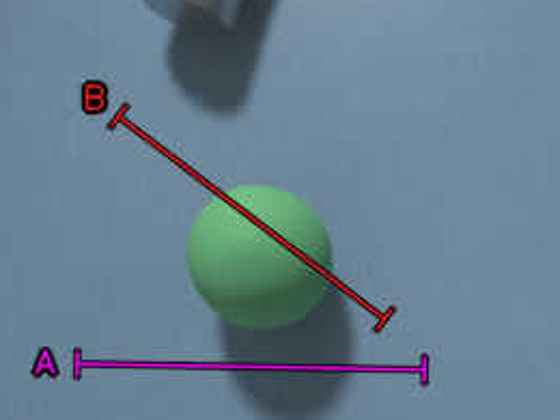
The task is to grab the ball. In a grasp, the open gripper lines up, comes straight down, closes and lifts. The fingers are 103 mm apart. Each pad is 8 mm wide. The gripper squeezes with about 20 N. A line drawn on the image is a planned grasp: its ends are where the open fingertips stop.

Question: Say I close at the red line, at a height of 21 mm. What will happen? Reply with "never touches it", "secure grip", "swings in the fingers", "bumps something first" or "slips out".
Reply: secure grip
